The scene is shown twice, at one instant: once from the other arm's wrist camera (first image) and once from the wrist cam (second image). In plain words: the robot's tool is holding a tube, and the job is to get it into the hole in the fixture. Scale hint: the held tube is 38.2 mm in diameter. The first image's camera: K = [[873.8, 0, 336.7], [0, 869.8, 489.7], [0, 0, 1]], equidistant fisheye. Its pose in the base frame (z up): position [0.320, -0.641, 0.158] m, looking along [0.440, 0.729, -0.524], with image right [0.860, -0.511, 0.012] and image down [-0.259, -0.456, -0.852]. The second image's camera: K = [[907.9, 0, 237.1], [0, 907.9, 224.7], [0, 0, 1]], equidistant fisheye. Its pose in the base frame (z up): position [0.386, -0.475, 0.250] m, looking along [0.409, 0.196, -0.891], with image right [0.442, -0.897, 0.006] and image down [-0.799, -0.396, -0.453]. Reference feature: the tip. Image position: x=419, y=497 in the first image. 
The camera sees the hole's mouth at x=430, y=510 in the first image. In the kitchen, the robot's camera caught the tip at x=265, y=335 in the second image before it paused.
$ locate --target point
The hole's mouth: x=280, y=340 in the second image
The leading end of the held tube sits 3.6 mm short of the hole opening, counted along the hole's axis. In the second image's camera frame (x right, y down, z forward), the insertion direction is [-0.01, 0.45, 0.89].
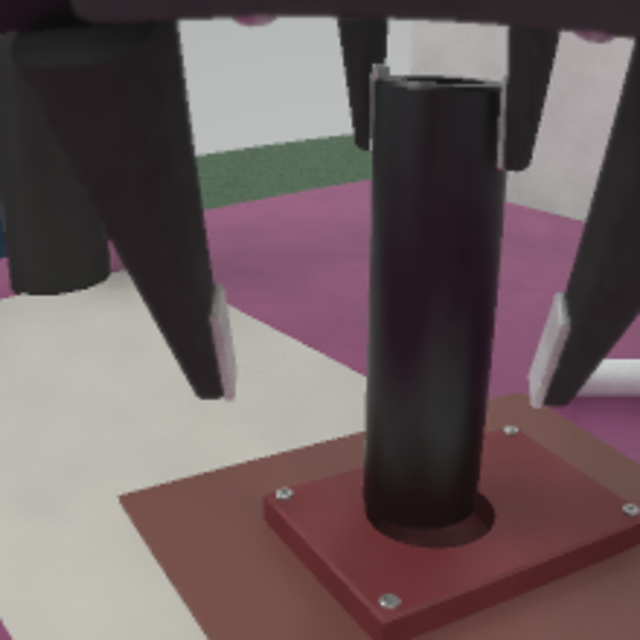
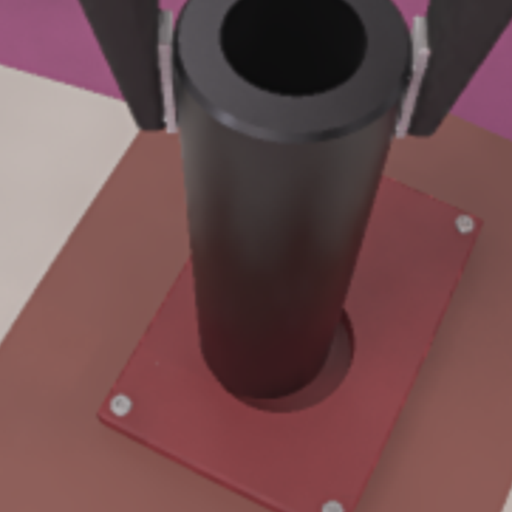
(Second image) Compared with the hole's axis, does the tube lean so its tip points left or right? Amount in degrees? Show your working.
Tip at x=265, y=335
50 mm back along its center line: x=272, y=263
If it were straight, that would be at x=272, y=263
The difference has a component of 0.0 px right
At about 4.21 px/mm, that's 0.0 / 4.21 = 0.0 mm
Its top leans asin(0.0 / 50) = 0° that way
Answer: 0°
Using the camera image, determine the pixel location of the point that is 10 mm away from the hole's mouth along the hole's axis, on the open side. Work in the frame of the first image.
x=432, y=485
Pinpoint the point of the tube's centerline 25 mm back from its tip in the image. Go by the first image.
x=424, y=431
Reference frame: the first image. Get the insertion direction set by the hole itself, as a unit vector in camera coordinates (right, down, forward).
[-0.01, 0.85, 0.52]
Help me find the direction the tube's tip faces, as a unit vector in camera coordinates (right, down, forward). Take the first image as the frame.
[-0.01, 0.85, 0.52]
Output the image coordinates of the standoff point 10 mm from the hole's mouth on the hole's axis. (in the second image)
x=282, y=328
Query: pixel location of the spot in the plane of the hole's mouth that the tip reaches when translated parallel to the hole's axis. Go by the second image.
x=264, y=339
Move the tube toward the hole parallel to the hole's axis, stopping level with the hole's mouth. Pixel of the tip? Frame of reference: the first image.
x=419, y=506
